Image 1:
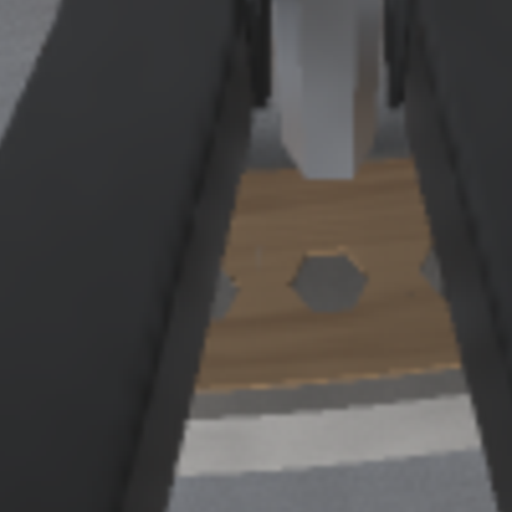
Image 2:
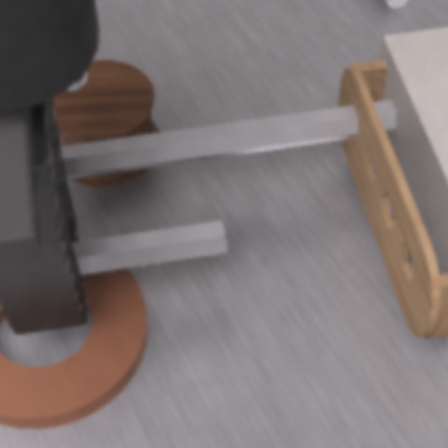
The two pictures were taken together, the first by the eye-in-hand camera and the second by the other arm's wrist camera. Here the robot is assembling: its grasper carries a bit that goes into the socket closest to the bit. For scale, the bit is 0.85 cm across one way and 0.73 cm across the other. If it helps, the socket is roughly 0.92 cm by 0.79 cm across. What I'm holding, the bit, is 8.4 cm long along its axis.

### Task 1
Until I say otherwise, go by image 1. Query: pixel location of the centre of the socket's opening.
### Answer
(329, 281)

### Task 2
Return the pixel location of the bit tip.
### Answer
(328, 145)

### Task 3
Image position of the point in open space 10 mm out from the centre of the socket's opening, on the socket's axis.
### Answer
(329, 252)

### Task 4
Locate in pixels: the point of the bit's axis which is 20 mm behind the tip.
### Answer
(327, 47)

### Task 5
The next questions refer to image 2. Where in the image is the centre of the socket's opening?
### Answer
(387, 210)

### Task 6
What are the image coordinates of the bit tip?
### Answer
(224, 236)

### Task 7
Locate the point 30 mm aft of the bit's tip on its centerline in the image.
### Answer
(94, 256)

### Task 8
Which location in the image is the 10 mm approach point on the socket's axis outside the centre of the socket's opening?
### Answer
(345, 217)

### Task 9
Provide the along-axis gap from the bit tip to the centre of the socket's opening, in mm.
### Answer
38.2 mm

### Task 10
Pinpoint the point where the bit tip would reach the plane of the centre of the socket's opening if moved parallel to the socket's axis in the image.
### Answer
(387, 212)

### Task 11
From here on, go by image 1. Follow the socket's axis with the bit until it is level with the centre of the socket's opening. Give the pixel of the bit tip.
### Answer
(329, 276)

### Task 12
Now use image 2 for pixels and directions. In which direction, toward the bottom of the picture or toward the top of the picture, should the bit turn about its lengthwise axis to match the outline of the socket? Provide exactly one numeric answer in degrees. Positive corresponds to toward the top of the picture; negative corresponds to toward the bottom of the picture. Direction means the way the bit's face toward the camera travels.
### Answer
6

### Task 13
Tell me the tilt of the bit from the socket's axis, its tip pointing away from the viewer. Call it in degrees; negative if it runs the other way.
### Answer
0
